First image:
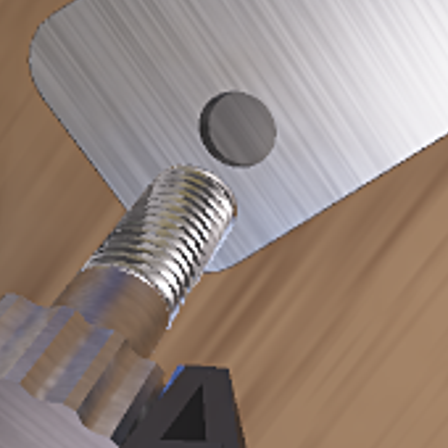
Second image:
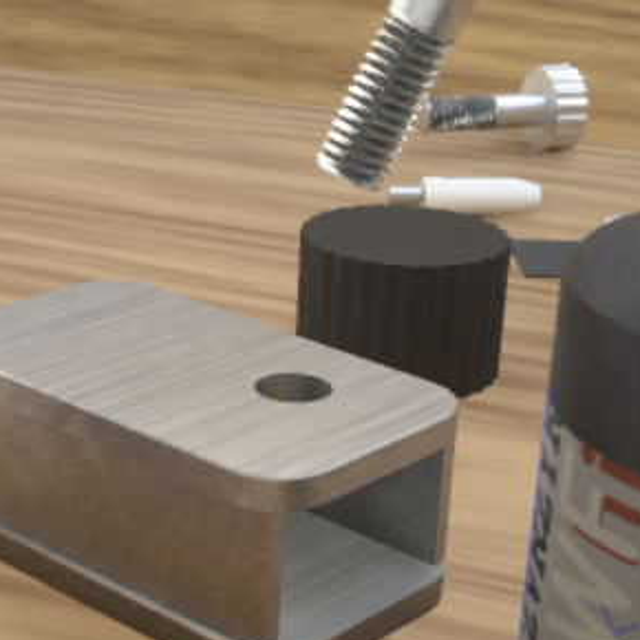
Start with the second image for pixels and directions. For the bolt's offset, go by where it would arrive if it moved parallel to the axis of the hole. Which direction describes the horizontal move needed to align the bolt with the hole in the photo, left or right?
Left
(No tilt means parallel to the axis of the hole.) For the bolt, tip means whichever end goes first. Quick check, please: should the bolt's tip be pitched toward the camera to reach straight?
No
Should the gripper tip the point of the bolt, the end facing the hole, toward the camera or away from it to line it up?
Away from it
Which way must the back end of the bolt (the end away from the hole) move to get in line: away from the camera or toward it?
Toward it
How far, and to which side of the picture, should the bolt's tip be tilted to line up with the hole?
23° to the right
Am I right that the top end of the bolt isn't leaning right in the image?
No
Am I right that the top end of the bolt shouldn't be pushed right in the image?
Yes
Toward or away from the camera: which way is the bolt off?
Away from the camera
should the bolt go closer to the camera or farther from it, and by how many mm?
closer to the camera, 5.4 mm
